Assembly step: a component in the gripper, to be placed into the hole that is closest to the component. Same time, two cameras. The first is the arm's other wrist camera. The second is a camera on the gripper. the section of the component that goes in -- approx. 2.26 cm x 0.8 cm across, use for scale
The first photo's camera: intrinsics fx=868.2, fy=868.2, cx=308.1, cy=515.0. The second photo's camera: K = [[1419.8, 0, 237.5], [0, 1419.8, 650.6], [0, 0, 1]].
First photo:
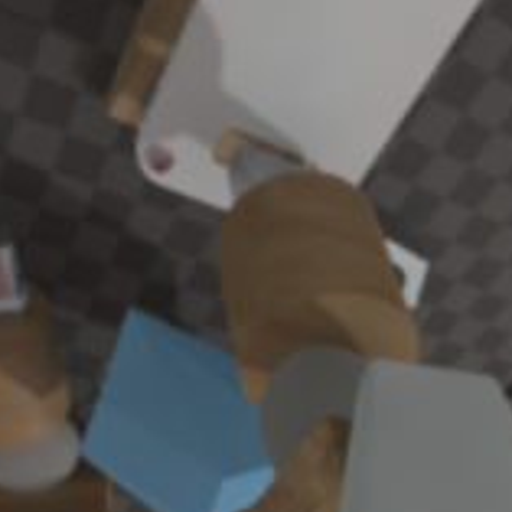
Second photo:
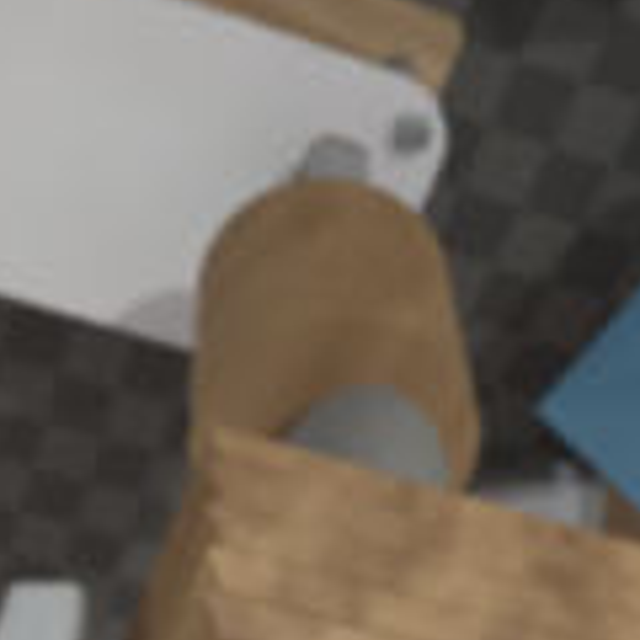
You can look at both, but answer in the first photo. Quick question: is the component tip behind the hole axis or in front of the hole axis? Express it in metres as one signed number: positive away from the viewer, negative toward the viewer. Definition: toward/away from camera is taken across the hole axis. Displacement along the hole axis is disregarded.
0.0006

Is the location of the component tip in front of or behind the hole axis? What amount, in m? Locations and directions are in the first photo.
behind, 0.0006 m

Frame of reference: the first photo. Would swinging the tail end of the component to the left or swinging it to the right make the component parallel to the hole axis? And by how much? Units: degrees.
0°

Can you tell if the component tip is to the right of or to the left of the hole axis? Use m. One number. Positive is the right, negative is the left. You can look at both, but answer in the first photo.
0.0021
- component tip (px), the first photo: (279, 175)
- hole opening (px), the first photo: (265, 163)
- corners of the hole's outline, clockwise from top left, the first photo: (224, 123), (323, 166), (303, 199), (206, 159)
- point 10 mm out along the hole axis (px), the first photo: (273, 192)
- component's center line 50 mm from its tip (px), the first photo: (325, 347)
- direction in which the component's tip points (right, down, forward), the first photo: [-0.18, -0.81, 0.55]
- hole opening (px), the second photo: (314, 216)
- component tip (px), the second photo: (314, 217)
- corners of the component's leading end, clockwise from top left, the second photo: (316, 135), (370, 153), (313, 292), (262, 277)
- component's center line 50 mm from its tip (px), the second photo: (332, 425)
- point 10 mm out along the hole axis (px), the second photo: (317, 250)
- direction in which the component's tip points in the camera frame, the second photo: [0.00, -0.68, 0.73]
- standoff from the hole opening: 0.0046 m
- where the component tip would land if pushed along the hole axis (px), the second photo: (313, 202)
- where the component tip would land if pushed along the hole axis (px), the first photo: (276, 162)

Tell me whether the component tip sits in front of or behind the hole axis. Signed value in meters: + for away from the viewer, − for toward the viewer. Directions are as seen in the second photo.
-0.0021

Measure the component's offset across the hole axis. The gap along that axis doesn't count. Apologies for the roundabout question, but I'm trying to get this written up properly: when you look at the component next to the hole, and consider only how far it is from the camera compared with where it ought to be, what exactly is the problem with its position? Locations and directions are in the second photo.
It's too close to the camera
